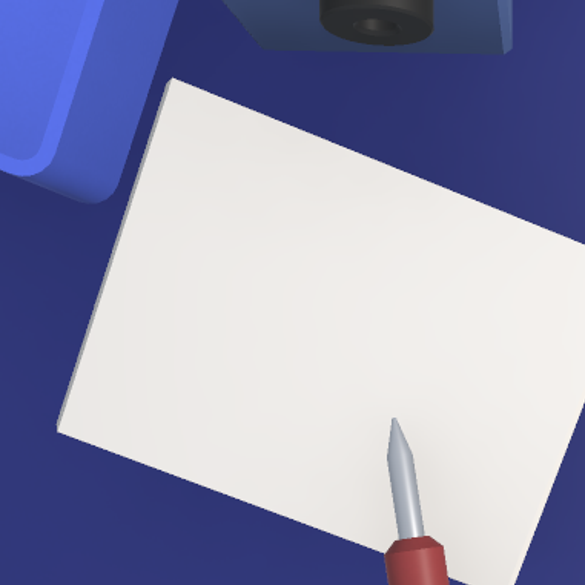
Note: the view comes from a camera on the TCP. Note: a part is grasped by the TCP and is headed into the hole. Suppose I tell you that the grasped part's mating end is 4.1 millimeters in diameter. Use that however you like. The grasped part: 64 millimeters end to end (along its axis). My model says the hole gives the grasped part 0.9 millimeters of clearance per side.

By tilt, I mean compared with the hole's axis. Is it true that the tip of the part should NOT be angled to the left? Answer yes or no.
yes
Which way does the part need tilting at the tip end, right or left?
Right
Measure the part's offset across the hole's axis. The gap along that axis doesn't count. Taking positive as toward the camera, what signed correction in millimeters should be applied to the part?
+2.2 mm
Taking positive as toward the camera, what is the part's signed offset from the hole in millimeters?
-2.2 mm
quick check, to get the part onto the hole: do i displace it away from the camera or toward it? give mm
toward the camera, 2.2 mm
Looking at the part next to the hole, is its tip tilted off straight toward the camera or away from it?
Its tip is tilted off away from the camera.
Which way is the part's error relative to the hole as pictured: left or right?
Right
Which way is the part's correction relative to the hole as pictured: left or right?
Left
